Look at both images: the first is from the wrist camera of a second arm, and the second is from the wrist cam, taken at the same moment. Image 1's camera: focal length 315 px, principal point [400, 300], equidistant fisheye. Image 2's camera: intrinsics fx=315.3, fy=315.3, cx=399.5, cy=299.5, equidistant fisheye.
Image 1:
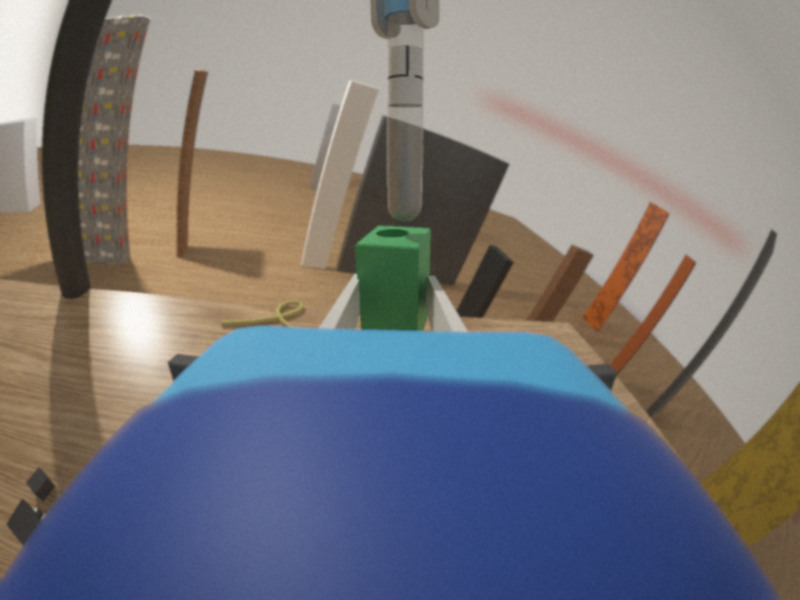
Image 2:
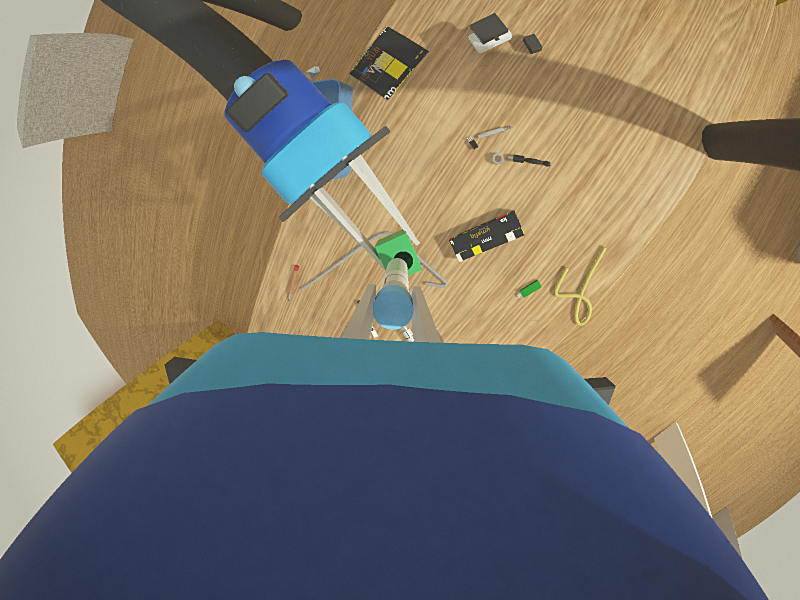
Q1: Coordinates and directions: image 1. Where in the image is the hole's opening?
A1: [392, 233]
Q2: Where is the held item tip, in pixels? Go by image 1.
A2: [404, 220]
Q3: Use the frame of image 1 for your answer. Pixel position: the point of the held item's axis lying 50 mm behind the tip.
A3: [405, 113]
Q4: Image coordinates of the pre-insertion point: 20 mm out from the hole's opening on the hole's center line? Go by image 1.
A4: [392, 191]
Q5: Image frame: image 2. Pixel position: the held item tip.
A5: [397, 266]
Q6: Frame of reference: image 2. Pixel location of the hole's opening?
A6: [403, 261]
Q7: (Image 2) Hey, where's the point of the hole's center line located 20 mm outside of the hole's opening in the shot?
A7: [403, 265]
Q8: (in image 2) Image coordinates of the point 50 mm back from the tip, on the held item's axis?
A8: [395, 280]
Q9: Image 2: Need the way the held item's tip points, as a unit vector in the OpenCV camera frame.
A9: [0.01, -0.29, 0.96]
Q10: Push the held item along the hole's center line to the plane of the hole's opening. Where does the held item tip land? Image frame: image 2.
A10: [397, 264]
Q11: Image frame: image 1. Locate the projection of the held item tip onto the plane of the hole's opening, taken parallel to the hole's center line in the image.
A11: [404, 233]
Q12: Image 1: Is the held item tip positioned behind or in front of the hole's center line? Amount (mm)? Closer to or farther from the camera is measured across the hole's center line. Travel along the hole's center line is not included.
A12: 0 mm
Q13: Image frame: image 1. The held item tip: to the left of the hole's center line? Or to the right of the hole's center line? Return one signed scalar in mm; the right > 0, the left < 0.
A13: +6
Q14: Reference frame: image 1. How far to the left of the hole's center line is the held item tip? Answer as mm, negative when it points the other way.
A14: -6
